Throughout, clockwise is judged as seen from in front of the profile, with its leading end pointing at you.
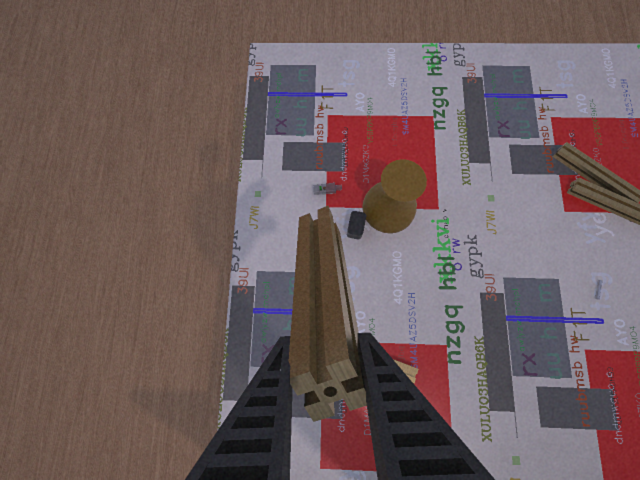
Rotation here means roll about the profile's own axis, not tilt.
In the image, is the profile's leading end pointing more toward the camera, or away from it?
away

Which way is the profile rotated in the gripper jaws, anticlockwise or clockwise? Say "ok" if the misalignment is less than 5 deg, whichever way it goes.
clockwise

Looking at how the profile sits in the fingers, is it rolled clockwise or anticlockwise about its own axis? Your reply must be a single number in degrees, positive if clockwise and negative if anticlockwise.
+20.6
